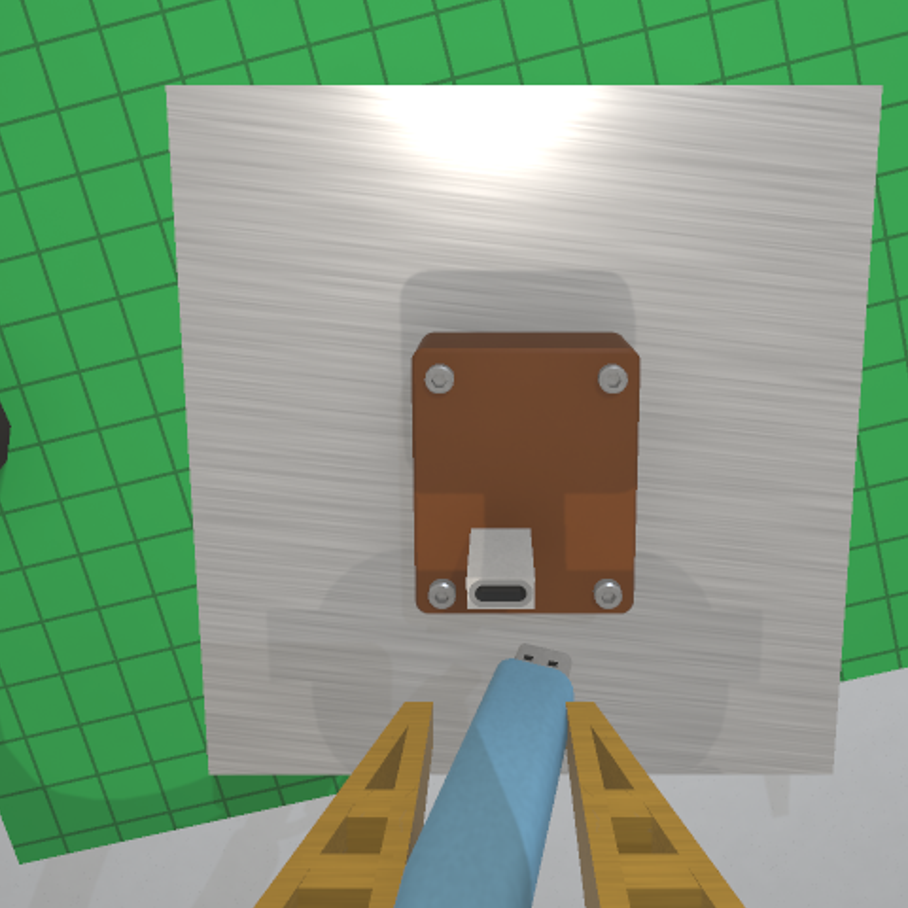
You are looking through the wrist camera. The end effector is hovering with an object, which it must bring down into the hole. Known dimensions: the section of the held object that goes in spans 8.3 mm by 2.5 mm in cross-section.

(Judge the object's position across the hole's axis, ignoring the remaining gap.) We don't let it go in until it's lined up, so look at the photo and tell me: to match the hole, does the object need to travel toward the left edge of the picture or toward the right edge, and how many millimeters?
Toward the left edge, 6.5 mm
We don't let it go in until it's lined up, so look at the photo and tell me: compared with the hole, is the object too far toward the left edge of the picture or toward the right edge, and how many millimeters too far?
Toward the right edge, 6.5 mm
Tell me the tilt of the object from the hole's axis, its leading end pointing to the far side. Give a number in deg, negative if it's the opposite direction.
+14
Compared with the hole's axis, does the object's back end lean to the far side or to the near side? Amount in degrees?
near side, 14°
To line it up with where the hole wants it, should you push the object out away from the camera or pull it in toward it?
Pull in
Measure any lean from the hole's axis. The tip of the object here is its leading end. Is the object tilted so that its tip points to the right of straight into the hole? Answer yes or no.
yes
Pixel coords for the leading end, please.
(545, 655)
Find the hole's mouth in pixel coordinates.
(500, 593)
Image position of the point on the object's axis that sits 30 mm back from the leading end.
(479, 854)
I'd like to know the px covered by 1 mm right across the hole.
5.9
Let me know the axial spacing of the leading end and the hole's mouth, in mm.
8.4 mm
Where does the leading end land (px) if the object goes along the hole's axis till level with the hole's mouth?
(540, 611)
